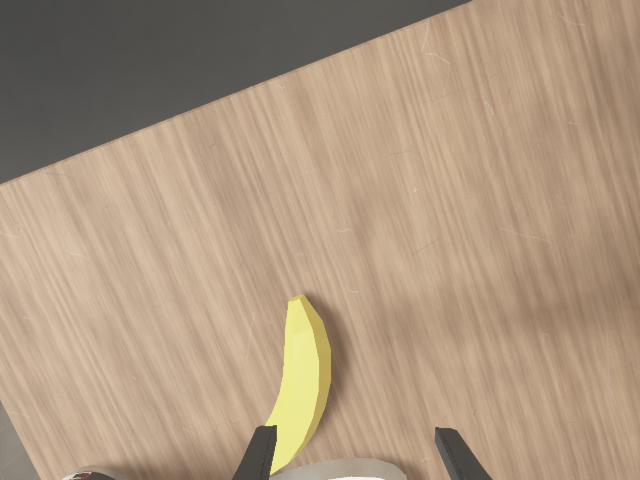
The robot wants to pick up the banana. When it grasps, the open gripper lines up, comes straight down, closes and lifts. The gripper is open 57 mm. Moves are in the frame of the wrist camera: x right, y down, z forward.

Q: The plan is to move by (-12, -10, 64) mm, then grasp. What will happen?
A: It's held firmly, and lifts cleanly.
